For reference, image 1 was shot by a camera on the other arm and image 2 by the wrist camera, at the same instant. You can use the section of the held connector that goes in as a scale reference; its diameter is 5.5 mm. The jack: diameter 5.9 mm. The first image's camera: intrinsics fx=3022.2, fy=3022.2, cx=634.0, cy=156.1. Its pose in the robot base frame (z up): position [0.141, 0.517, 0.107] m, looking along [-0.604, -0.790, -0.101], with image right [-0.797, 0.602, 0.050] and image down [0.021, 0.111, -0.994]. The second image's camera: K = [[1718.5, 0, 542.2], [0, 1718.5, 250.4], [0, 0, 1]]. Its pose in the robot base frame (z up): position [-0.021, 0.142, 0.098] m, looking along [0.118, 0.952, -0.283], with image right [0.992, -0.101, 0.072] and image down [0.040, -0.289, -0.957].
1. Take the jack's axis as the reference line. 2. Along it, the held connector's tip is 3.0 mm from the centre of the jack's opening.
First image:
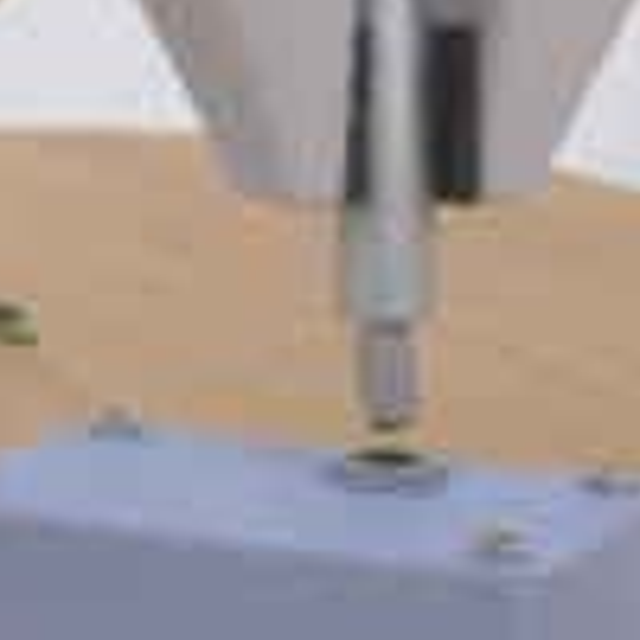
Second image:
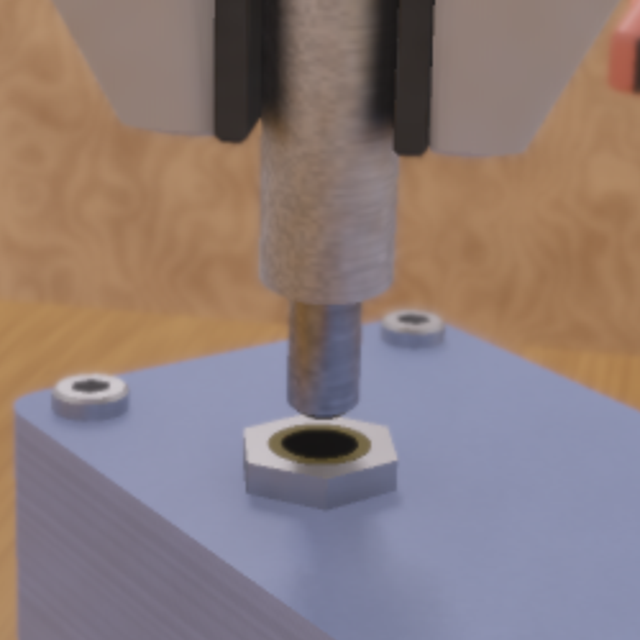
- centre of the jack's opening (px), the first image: [387, 458]
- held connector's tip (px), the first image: [388, 428]
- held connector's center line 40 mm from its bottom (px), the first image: [381, 30]
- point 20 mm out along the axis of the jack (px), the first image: [396, 261]
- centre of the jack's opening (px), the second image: [319, 444]
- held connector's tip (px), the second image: [322, 407]
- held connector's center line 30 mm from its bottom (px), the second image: [334, 26]
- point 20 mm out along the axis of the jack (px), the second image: [329, 191]
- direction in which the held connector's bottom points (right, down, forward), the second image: [-0.08, 0.92, 0.39]
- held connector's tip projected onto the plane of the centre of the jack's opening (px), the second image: [321, 444]
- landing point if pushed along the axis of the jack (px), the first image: [386, 458]
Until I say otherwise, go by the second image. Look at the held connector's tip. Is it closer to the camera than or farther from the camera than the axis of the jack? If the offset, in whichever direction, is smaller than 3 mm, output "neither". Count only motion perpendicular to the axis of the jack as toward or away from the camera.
neither
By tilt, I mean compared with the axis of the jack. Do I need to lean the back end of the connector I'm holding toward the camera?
No.
